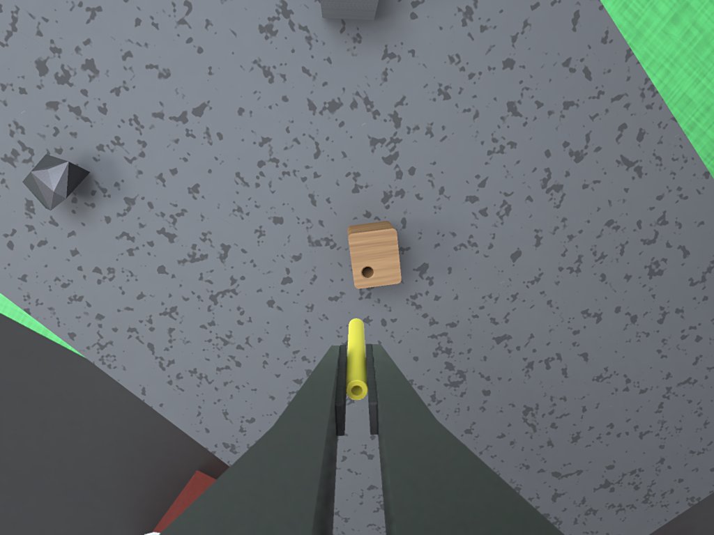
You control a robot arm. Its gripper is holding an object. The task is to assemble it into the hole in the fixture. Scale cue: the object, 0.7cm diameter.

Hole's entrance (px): [367, 272]
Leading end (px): [356, 325]
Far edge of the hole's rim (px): [368, 278]
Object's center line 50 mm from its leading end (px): [356, 379]
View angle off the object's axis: 21°
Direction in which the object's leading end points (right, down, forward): [0.00, -0.21, 0.98]
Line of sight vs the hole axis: 17°
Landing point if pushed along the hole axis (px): [351, 276]
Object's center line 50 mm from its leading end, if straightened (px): [362, 387]
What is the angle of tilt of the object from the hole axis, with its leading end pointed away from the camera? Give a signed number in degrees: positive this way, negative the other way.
4
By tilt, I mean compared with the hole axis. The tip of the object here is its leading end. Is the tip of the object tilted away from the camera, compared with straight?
Yes
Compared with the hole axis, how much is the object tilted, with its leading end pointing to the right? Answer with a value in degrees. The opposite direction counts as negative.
2
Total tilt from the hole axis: 4°
